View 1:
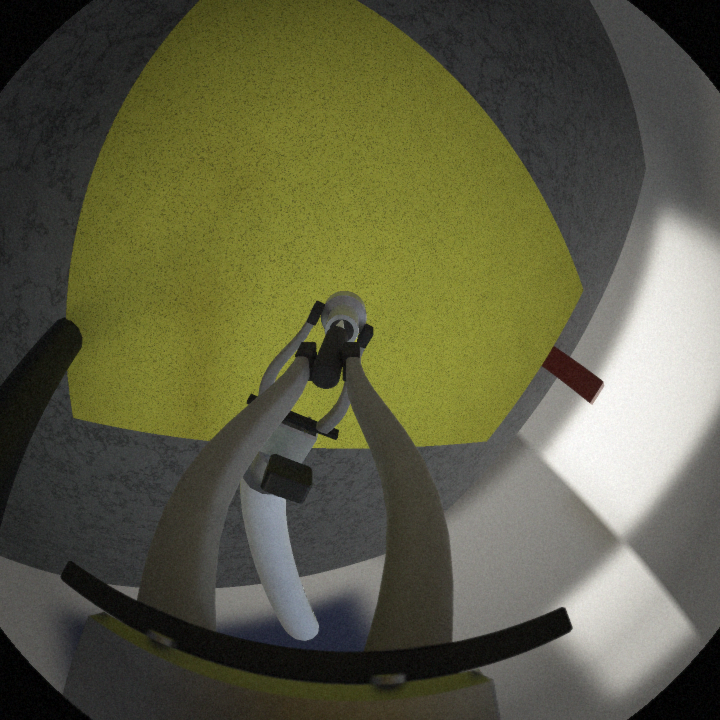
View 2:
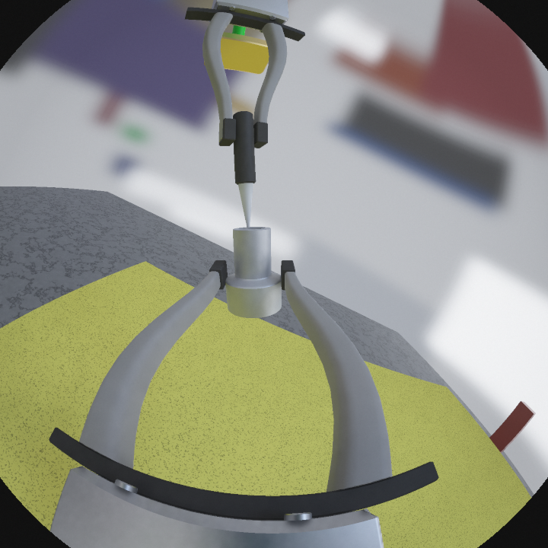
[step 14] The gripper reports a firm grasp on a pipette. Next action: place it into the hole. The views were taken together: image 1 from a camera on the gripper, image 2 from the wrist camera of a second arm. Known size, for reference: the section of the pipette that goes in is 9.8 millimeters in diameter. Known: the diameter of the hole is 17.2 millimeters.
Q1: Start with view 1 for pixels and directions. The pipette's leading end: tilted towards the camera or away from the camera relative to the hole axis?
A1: towards

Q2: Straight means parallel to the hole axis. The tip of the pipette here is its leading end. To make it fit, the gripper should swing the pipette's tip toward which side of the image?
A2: Left

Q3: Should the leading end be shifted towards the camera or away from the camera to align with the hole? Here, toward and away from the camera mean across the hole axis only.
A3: away

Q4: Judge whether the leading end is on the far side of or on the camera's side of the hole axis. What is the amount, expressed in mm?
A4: camera's side, 7 mm
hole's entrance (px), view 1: (341, 331)
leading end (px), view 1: (341, 321)
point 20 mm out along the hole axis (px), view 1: (339, 341)
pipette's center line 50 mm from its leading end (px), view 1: (332, 351)
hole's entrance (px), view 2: (251, 228)
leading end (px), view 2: (248, 227)
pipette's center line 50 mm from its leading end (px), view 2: (244, 151)
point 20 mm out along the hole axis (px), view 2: (251, 196)
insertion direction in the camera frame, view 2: [0.01, 0.96, 0.29]
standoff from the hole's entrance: 0 mm
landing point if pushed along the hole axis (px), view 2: (248, 227)
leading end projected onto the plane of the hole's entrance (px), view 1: (341, 321)

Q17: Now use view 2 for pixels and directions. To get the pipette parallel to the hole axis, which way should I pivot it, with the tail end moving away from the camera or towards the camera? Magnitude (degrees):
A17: away, 2°
